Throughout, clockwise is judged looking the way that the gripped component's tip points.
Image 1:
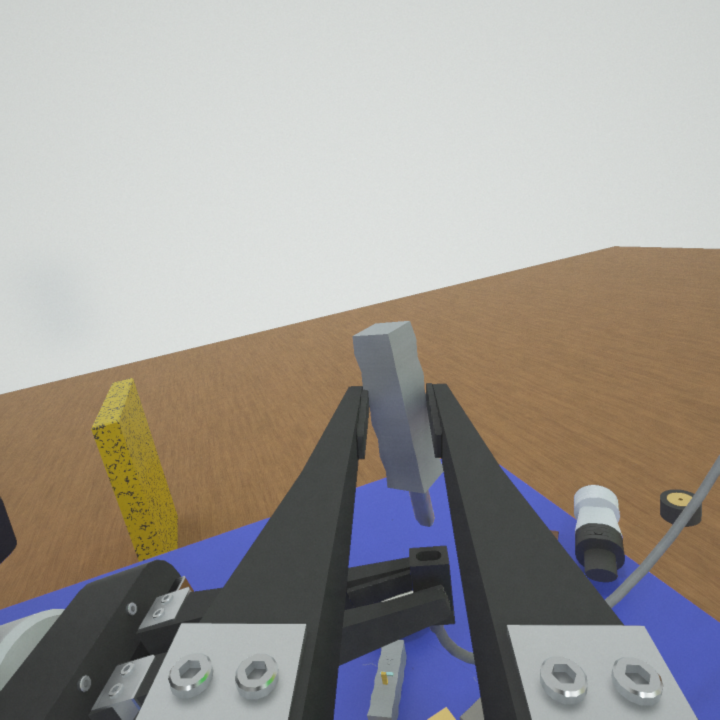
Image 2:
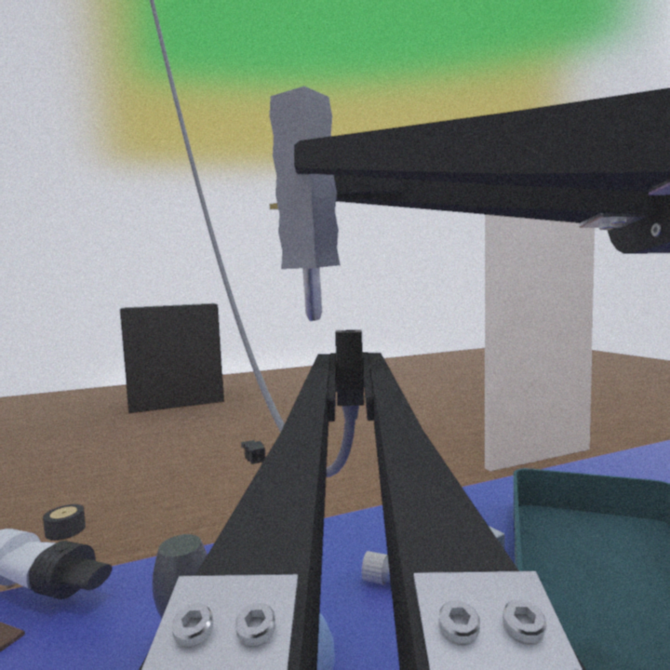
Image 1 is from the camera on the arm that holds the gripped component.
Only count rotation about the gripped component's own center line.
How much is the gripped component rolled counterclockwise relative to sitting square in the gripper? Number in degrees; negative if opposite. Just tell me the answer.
-32
